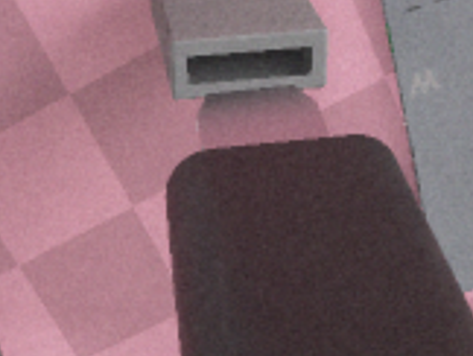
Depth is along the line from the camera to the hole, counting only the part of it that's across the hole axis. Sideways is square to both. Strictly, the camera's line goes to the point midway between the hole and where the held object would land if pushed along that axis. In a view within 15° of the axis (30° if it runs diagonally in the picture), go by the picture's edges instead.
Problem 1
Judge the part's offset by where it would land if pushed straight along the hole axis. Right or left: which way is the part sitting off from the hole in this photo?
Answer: left

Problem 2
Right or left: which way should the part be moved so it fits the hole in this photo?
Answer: right

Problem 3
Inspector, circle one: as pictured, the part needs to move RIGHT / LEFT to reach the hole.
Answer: Right

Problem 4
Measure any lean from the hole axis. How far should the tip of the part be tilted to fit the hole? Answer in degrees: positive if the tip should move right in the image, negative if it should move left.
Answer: -2°

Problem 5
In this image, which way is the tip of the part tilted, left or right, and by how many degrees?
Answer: Right, 2 degrees

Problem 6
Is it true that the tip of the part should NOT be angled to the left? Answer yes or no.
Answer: no

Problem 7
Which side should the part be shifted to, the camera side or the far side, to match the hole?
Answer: The camera side, 1.0 mm.

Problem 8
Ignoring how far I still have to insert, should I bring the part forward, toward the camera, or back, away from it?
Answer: I should bring it forward.

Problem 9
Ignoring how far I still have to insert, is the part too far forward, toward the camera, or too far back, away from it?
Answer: It's too far back.
